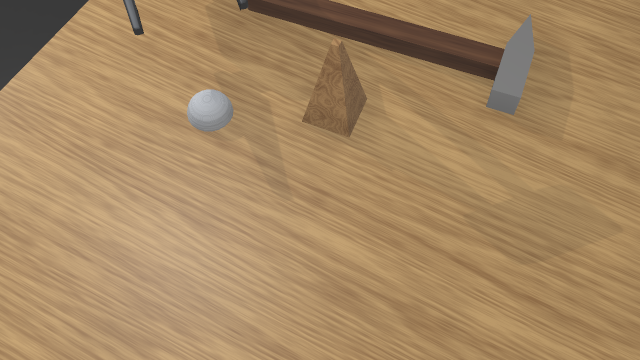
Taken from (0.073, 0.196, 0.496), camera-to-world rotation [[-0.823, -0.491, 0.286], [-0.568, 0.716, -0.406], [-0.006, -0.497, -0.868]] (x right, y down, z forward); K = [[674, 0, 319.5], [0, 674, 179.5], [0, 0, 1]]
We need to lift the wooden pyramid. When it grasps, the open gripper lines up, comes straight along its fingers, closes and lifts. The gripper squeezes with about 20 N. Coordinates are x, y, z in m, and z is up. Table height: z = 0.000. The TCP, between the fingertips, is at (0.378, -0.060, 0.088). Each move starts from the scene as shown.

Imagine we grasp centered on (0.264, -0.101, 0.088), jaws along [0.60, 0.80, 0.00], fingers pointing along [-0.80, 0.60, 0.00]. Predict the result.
It's held firmly, and lifts cleanly.

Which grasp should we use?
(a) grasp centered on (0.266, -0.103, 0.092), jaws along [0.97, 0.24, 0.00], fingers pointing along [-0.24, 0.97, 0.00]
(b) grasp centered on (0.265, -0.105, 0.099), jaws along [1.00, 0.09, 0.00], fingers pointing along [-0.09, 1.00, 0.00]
(a)
